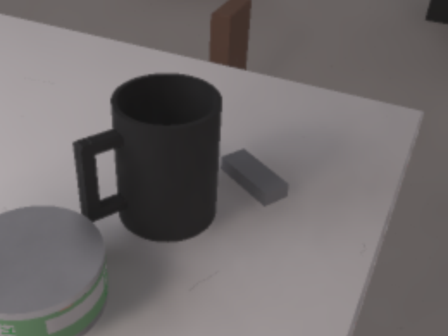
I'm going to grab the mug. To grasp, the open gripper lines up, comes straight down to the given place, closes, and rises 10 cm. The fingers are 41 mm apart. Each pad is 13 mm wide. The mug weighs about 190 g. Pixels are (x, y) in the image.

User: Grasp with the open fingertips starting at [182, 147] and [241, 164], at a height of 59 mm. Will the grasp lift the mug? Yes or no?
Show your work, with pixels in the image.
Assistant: Way in: clear.
The fingers overlap it by 31 mm from their tips.
Width at the pads: 4 mm
Once gripped, the pads press on it head-on.
Weight: about 190 g
Center of mass: [158, 167], 36 mm horizontally from the middle of where it's gripped
The pads can hold that.
Answer: Yes
